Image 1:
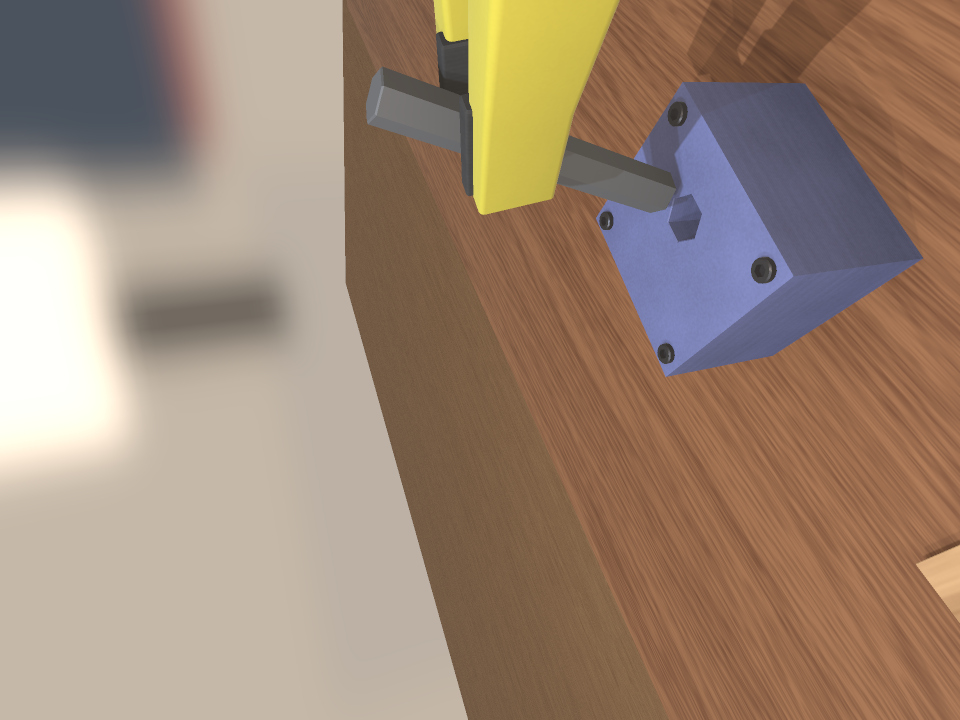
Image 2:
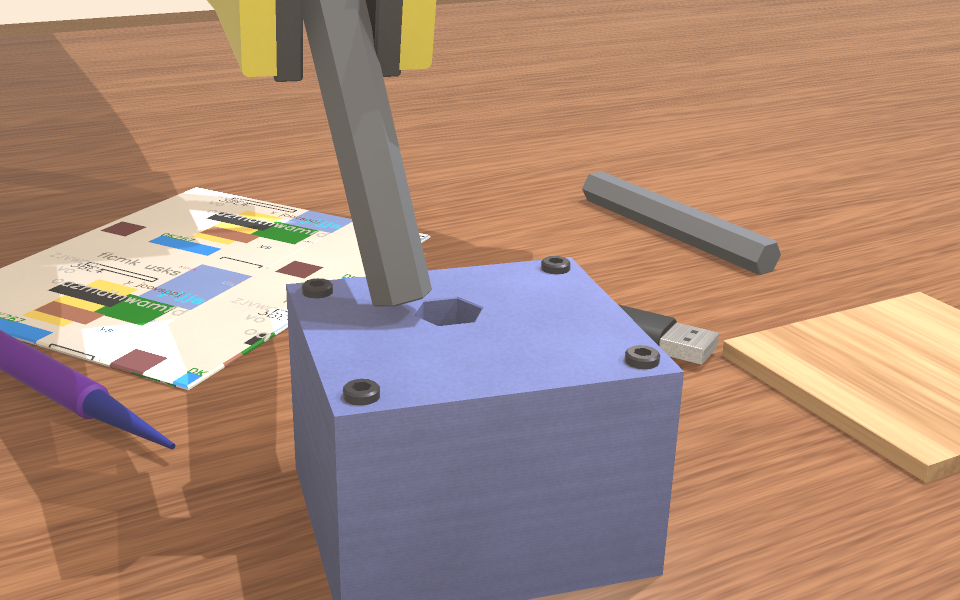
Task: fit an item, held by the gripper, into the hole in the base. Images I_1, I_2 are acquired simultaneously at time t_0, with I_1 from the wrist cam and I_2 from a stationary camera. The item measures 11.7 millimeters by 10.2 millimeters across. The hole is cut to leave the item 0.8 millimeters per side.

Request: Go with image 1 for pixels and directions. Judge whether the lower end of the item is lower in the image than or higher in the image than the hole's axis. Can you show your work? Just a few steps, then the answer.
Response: Tip at (661, 193), hole at (683, 218)
Gap along the axis ≈ 3.4 mm
Pushed straight in, it lands at (671, 192)
Its miss has a component of 26.5 px toward the top of the picture
Scale that way ≈ 3.71 px/mm
Offset = 26.5 / 3.71 = 7.1 mm
Final answer: higher
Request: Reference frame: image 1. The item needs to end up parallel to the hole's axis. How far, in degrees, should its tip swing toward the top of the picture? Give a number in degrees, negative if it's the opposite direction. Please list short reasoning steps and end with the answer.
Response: Tip at (661, 193)
50 mm back along its center line: (508, 141)
If it were straight, that would be at (496, 204)
The difference has a component of 60.6 px toward the top of the picture
At about 4.3 px/mm, that's 60.6 / 4.3 = 14.1 mm
Its back end leans asin(14.1 / 50) = 16° that way, so its tip points toward the bottom of the picture
Final answer: 16
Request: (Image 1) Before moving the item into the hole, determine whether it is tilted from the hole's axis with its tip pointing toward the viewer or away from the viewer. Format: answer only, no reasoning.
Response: away
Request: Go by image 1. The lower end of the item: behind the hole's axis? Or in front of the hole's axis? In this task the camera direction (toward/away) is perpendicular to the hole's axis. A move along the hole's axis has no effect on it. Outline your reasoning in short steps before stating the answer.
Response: Image 1: tip at (661, 193), hole at (683, 218)
Image 2: tip at (402, 298), hole at (448, 310)
Let g be the gap along the axis, d the offset away from image 1's camera, and s the offset downward in image 1
s ≈ -7.1 mm
In image 1 it looks 5.9 mm out along the axis: 0.76 g + 0.64 d + 0.02 s = 5.9
In image 2 it looks 2.2 mm out along the axis: 0.91 g - 0.39 d - 0.16 s = 2.2
Solving: g = 3.5 mm, d = 5.3 mm
Final answer: behind
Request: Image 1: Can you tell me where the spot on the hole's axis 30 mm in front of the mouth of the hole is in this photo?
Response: (589, 226)
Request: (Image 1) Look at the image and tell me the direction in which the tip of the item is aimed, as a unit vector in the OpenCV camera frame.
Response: [0.87, 0.10, 0.48]
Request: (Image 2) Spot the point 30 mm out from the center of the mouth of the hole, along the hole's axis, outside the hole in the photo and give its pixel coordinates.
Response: (449, 160)
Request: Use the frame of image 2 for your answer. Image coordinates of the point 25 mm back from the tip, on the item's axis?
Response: (372, 169)
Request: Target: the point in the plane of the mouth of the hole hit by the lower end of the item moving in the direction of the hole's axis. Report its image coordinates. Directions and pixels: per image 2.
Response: (403, 315)
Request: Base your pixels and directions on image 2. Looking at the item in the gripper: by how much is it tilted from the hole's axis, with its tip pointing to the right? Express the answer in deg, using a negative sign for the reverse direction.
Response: 13
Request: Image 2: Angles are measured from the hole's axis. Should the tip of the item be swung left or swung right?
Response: It should be swung left.
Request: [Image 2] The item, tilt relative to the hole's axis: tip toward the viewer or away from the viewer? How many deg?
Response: 12° toward
